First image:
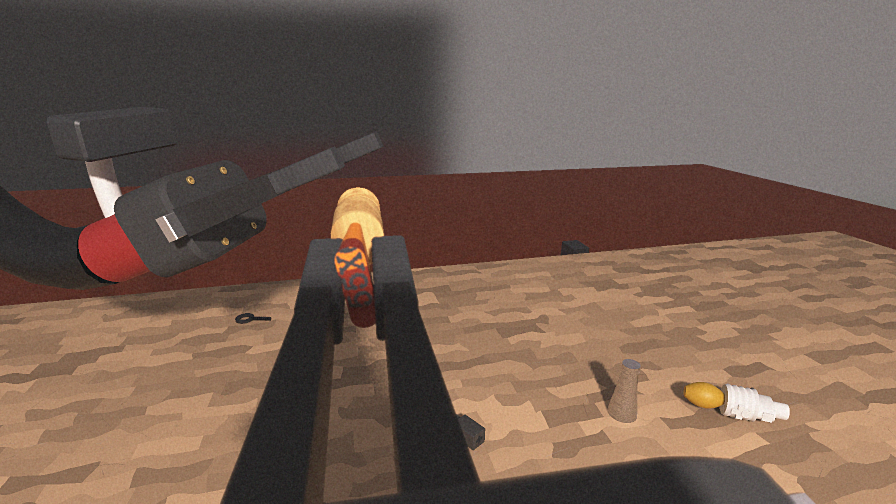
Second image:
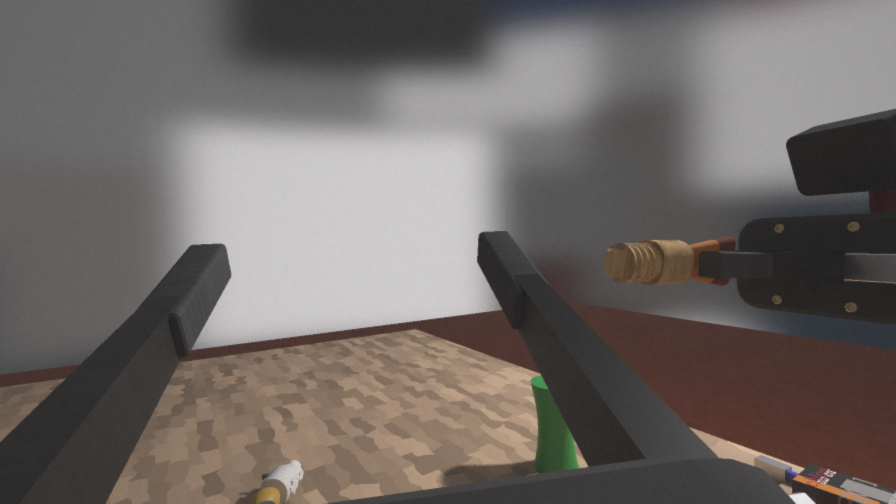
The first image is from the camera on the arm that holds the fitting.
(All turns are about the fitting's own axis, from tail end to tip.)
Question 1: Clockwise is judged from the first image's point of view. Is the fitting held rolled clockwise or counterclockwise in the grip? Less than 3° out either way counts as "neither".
counterclockwise
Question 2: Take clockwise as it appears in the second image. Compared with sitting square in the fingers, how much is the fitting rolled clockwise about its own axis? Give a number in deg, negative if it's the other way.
9.3
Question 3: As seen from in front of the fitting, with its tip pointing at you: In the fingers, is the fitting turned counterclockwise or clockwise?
clockwise
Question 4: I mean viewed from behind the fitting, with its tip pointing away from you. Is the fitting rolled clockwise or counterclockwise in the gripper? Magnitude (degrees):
counterclockwise, 9.3°
